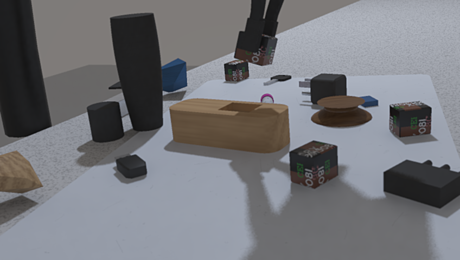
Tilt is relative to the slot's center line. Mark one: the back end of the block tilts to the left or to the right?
right

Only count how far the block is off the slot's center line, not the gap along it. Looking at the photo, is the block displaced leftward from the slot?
No
